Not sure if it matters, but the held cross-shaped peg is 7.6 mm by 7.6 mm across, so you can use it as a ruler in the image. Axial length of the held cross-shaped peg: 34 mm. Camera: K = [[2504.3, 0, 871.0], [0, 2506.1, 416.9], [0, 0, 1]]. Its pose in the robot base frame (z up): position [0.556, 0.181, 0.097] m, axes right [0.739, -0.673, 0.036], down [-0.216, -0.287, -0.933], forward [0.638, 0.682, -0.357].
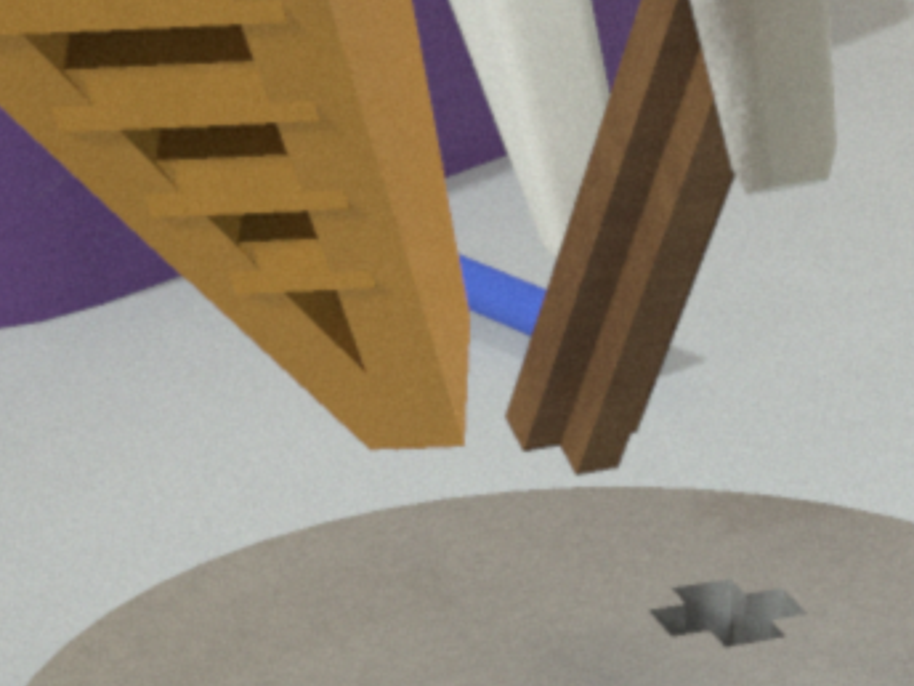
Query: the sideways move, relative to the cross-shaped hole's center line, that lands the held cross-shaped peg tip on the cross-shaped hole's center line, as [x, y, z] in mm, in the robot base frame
[3.9, -10.1, 0.0]

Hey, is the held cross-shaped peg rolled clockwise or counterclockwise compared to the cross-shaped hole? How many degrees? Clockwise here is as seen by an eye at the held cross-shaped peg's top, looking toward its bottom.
counterclockwise, 8 degrees

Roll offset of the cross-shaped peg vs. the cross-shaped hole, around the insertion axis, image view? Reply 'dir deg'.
ccw 8

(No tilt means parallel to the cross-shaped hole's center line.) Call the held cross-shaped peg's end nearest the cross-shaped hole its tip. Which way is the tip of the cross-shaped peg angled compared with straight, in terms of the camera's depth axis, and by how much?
Away from the camera, 25°

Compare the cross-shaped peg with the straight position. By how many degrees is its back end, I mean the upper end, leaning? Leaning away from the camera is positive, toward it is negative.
-25°

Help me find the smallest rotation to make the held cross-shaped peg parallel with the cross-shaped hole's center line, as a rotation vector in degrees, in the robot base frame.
[-29, 3, 0]

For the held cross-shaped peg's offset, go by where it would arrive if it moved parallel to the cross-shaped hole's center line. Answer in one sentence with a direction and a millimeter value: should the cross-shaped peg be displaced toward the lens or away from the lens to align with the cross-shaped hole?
It should be displaced 6 mm toward the lens.

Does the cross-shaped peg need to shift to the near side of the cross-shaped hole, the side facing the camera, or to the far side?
near

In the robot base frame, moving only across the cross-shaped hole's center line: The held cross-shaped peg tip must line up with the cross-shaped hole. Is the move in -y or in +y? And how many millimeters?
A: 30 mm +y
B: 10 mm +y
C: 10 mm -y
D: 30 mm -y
C

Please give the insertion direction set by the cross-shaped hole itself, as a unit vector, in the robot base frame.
[0.00, 0.00, -1.00]

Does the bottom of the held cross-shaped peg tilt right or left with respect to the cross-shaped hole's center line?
left

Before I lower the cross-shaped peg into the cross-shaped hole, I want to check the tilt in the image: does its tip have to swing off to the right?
Yes
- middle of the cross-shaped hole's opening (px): (728,612)
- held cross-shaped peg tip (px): (571,425)
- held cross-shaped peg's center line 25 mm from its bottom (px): (683,109)
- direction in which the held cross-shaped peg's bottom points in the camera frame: [-0.32, 0.67, 0.67]
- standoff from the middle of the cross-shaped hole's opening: 10 mm
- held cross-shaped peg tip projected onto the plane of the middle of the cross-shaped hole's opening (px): (572,572)
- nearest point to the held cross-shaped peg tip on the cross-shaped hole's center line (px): (730,461)
